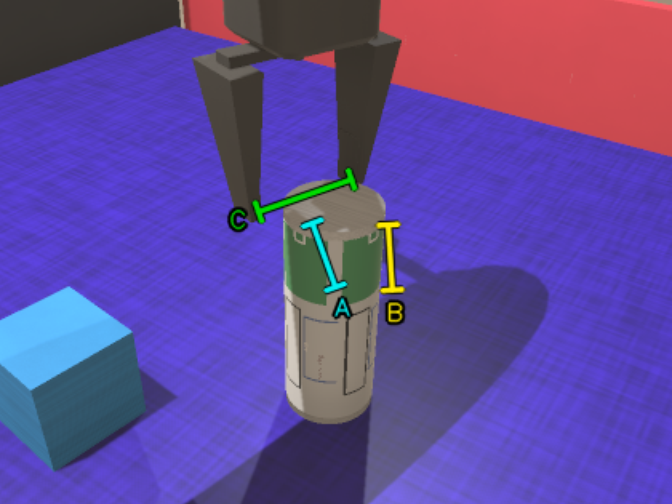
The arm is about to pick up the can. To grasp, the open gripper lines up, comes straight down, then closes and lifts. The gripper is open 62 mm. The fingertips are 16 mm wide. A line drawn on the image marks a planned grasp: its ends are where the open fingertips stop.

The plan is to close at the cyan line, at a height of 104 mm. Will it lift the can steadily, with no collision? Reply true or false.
true
